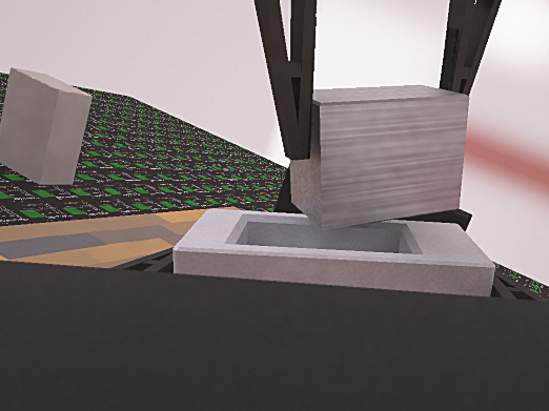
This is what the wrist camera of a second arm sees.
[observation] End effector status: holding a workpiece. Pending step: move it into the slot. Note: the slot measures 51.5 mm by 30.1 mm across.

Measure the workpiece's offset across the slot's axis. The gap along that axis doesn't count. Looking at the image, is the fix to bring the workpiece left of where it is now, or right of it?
The fix is to bring it left.
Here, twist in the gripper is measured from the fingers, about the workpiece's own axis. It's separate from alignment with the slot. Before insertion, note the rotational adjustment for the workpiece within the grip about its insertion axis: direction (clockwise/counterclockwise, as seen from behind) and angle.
Counterclockwise, 9°
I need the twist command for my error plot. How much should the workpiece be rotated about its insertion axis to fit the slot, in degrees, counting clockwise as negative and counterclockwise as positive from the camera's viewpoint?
-22°
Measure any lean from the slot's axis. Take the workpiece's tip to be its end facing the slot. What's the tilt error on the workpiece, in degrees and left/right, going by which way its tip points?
4° right
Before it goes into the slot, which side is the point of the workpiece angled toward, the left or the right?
It's angled toward the right.
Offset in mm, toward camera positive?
-15 mm
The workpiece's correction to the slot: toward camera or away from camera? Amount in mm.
Toward camera, 15 mm.
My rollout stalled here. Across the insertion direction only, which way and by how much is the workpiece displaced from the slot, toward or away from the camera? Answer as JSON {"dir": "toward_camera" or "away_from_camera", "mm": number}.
{"dir": "away_from_camera", "mm": 15}
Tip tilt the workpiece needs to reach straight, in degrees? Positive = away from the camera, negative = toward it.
-6°
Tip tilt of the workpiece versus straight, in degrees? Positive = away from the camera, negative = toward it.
+6°
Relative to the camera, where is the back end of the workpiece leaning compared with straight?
Toward the camera
